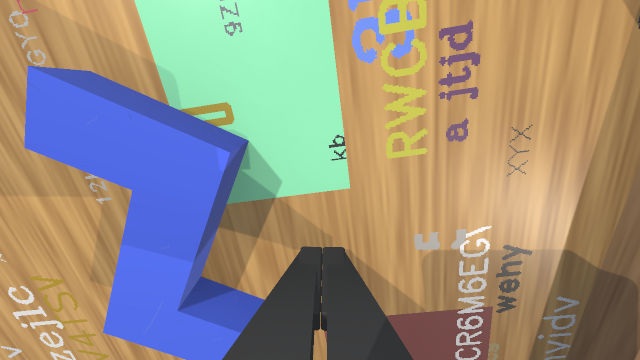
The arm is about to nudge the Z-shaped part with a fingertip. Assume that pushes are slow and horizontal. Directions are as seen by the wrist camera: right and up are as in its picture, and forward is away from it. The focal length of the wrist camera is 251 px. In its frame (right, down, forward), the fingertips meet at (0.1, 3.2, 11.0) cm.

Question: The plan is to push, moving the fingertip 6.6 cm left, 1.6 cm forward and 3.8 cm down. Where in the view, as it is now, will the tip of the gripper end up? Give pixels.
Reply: (191, 321)

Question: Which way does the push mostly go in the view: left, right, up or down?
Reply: left

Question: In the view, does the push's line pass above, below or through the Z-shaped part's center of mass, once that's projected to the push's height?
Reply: Below it

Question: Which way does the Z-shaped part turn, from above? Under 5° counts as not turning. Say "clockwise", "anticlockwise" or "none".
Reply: clockwise
